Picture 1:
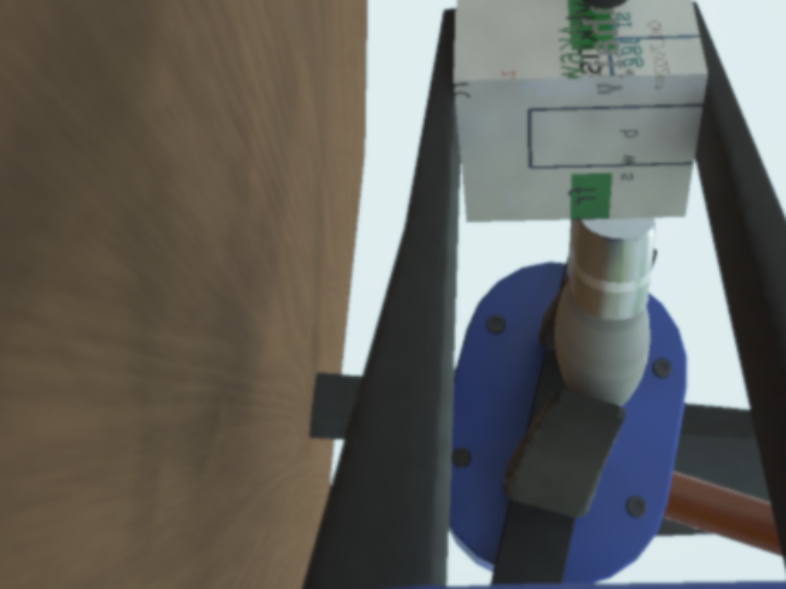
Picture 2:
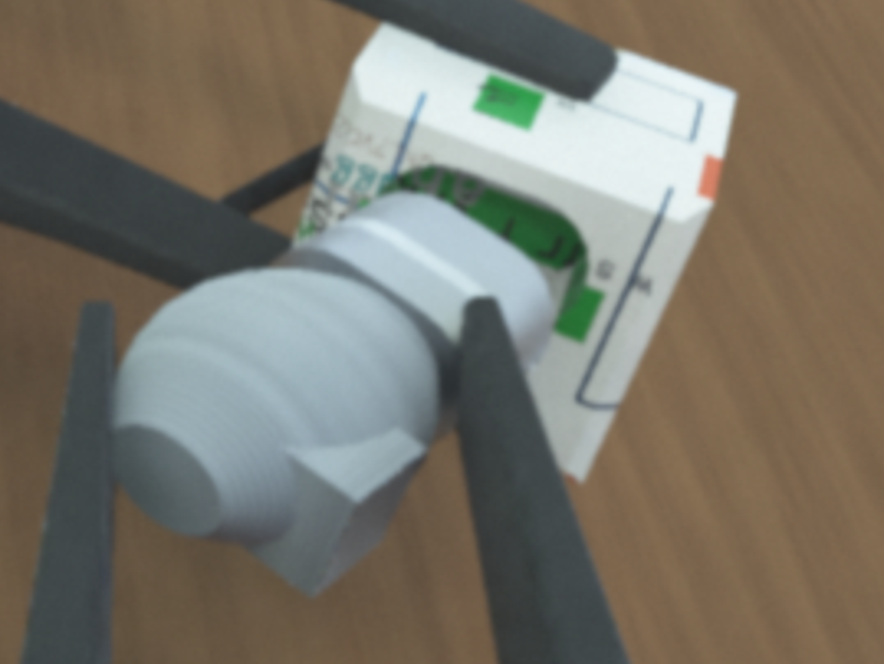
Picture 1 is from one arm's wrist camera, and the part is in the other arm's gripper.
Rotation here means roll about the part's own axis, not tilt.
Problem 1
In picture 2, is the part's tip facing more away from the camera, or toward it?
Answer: Away

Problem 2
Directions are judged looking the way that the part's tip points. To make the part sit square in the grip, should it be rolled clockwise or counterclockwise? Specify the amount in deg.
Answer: Counterclockwise, 21°

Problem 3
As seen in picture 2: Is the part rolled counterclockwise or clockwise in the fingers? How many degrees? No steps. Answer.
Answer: Clockwise, 21°

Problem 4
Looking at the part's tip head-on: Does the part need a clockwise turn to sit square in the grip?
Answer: Yes
